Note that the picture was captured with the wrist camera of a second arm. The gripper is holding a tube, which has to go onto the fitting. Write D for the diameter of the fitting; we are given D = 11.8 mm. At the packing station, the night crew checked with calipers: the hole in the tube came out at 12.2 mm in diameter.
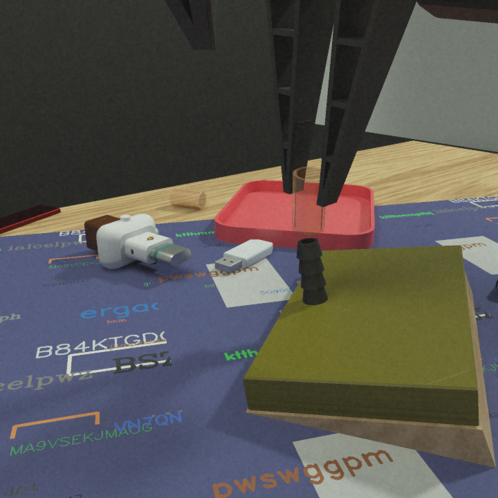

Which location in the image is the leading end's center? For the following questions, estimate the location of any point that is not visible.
[308, 227]
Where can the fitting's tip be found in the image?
[307, 241]
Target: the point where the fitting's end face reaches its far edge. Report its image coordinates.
[307, 238]
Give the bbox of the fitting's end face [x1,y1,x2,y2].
[297, 237, 317, 244]
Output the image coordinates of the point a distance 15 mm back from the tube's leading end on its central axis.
[309, 197]
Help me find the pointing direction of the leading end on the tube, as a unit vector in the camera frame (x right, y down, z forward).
[0.02, 0.85, 0.53]
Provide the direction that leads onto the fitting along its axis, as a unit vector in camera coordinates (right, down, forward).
[0.16, 0.94, 0.31]
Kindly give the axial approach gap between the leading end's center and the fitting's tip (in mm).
4.8
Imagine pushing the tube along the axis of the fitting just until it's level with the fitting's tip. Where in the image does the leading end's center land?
[309, 237]
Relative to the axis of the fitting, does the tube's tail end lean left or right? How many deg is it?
9° right
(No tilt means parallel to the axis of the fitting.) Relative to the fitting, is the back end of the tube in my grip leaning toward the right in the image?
Yes
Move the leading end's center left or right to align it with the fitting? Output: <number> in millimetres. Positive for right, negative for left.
-1.0
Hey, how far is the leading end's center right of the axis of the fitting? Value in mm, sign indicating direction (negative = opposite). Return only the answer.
1.0
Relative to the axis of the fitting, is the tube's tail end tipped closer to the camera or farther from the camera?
Closer
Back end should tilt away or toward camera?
away
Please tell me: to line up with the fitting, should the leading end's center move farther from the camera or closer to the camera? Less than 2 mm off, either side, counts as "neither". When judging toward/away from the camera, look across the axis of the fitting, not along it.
Closer
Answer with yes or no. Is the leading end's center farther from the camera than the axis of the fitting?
Yes
